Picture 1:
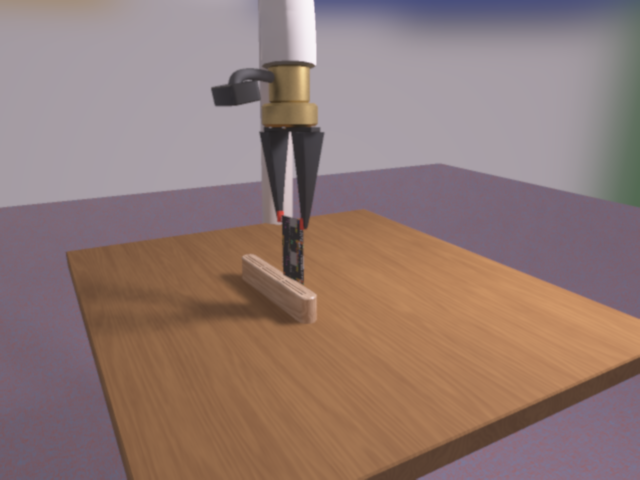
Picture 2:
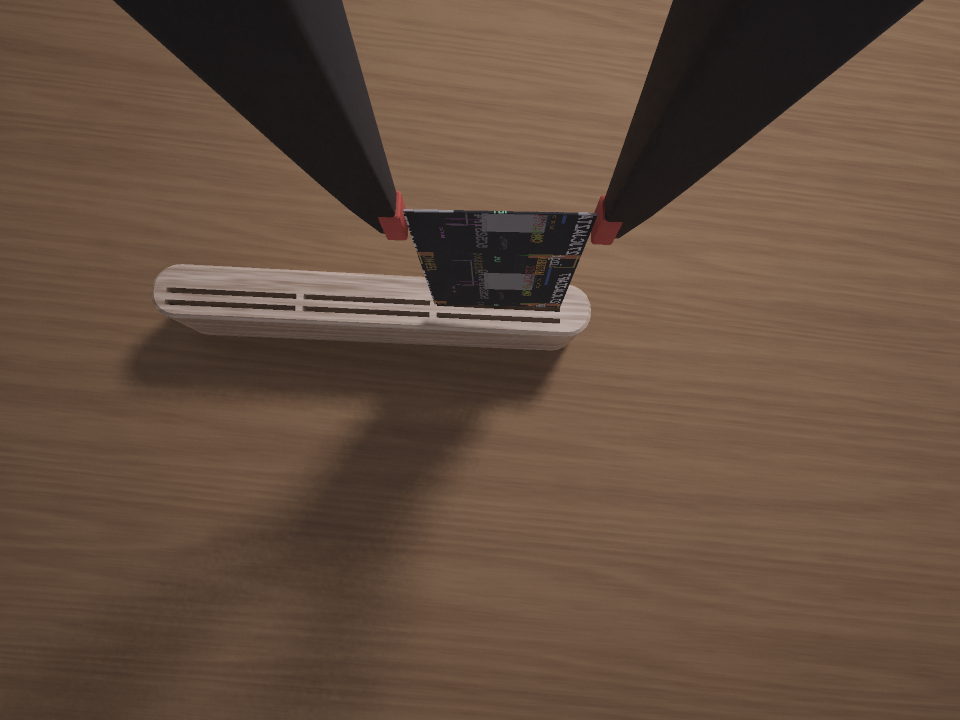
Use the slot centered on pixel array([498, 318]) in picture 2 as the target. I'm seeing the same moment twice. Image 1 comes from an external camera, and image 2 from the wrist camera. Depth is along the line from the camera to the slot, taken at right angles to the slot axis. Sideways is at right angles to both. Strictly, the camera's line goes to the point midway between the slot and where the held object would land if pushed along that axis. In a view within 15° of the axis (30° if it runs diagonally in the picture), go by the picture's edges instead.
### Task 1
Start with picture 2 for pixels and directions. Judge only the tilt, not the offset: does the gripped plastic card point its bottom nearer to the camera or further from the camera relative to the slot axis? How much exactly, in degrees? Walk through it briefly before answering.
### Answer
If it were straight, the gripped plastic card would be seen about 16° from end-on
It's seen about 17° from end-on
Its back end leans 17 - 16 = 1° further from the camera, so its bottom points nearer to the camera
Final answer: 1° nearer
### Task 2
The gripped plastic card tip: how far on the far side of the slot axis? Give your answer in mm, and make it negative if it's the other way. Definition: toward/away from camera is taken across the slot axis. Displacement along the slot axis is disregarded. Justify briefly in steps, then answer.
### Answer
Picture 2: bottom at (497, 304), slot at (498, 318)
Picture 1: bottom at (293, 279), slot at (291, 287)
Let g be the gap along the axis, d the offset away from picture 2's camera, and s the offset to the right in picture 2
s ≈ -2.7 mm
In picture 2 it looks 5.0 mm out along the axis: 0.26 g + 0.97 d + 0.02 s = 5.0
In picture 1 it looks 10.3 mm out along the axis: 0.92 g + 0.08 d - 0.39 s = 10.3
Solving: g = 9.8 mm, d = 2.6 mm
Final answer: 2.6
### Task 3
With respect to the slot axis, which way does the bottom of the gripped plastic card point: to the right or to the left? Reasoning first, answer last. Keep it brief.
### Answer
Bottom at (497, 304)
50 mm back along its center line: (498, 261)
If it were straight, that would be at (511, 266)
The difference has a component of 14.1 px to the left
At about 2.93 px/mm, that's 14.1 / 2.93 = 4.8 mm
Its back end leans asin(4.8 / 50) = 6° that way, so its bottom points to the right
Final answer: right
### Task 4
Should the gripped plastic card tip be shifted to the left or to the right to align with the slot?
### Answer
right
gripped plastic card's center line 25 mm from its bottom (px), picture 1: (292, 262)
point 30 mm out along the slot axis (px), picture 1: (291, 266)
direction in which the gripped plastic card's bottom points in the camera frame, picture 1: [0.01, 0.98, 0.21]
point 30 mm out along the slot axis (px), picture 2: (506, 299)
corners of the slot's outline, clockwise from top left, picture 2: (436, 312), (559, 318), (559, 323), (436, 317)
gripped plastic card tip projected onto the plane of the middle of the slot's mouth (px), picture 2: (495, 310)
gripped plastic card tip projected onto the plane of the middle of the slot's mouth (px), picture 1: (293, 286)
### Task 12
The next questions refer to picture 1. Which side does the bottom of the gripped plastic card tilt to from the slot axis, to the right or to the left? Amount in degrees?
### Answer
1° right
